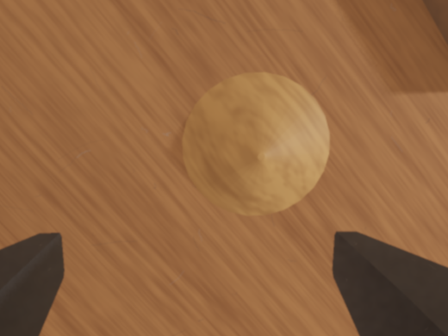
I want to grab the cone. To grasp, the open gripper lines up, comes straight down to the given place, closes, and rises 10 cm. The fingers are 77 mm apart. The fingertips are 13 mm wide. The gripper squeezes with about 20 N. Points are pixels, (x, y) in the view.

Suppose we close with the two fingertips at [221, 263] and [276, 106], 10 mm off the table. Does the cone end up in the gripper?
No.
